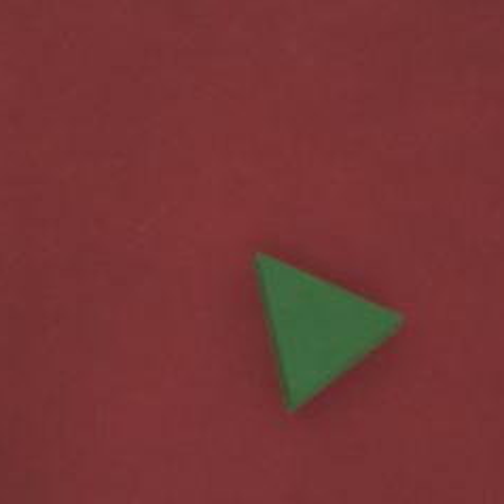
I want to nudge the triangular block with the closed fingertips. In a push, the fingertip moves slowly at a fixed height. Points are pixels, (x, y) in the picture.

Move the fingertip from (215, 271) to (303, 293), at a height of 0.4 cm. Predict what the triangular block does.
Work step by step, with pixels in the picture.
In the picture, it goes mostly right.
The center of mass is at (314, 325).
The push's line passes above the center of mass.
Pushing right, above the center of mass, turns it clockwise.
Answer: It slides, and turns clockwise by about 40° (seen from above).
